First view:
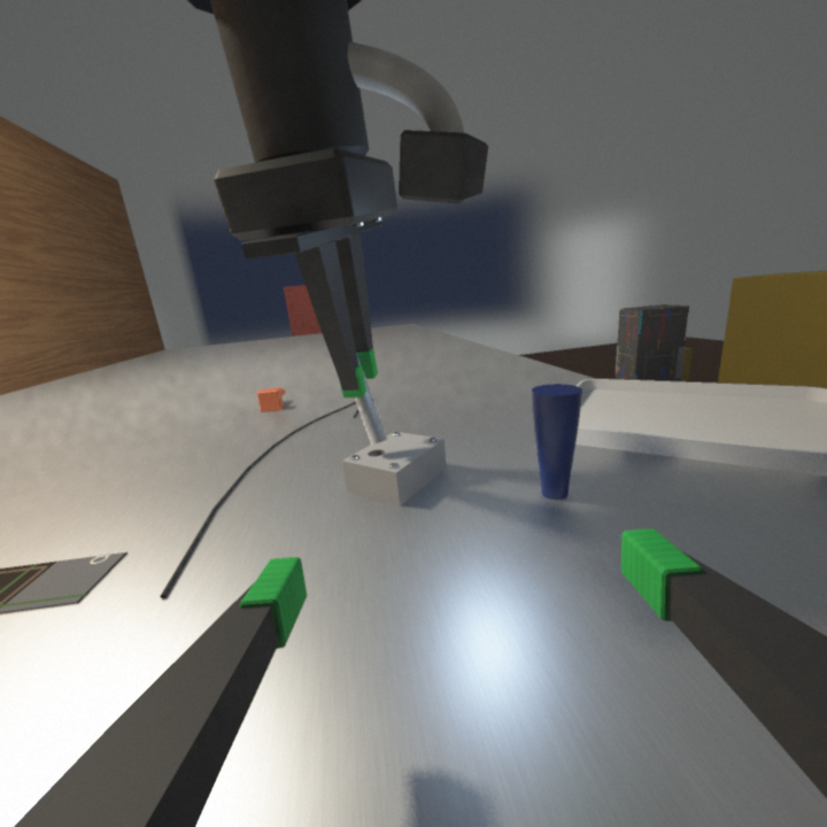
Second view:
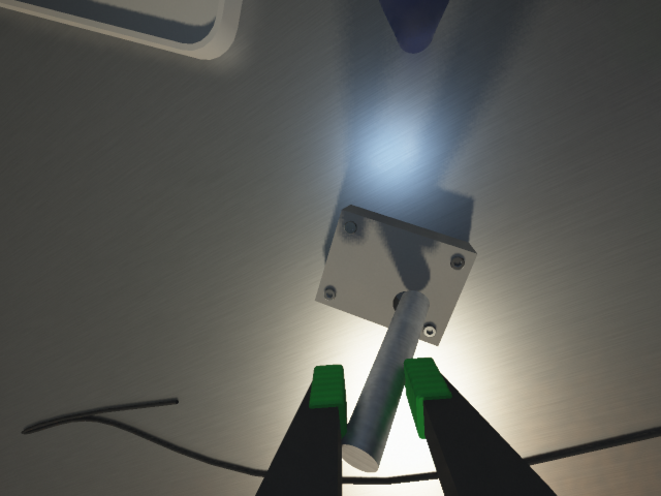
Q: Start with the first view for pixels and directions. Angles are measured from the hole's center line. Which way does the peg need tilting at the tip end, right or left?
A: Left

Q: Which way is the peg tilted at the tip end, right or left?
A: Right

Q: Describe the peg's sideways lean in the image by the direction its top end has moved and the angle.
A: Left, 12.5°

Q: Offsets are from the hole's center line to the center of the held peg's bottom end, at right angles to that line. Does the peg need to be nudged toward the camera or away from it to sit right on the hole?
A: Away from it

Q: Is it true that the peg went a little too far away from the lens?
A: No

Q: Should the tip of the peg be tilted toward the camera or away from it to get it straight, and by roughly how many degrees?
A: Away from the camera, 20.5°

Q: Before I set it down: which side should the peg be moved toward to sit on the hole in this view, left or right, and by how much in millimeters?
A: Left, 2.9 millimeters

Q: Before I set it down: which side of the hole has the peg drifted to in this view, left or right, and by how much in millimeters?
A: Right, 2.9 millimeters
